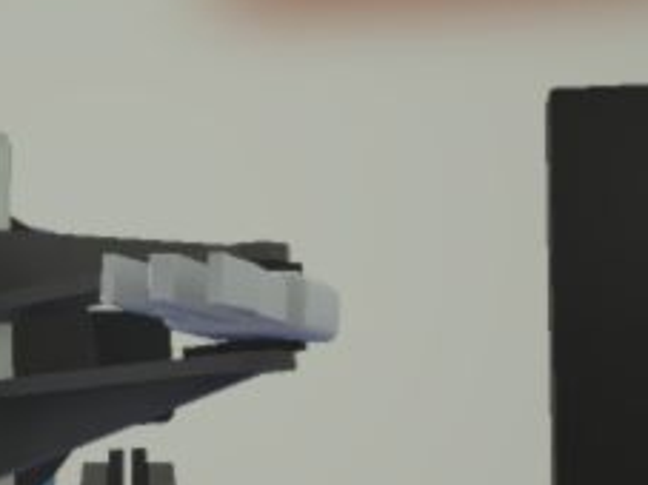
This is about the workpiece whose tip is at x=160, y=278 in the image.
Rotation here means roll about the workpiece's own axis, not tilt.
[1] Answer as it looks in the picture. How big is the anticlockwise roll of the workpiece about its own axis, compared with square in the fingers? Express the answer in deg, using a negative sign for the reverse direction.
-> -5
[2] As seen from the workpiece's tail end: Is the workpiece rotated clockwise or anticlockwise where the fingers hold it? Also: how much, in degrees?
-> 5° anticlockwise
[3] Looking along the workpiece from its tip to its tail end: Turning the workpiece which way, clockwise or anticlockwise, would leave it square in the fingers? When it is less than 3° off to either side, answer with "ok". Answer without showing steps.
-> Anticlockwise
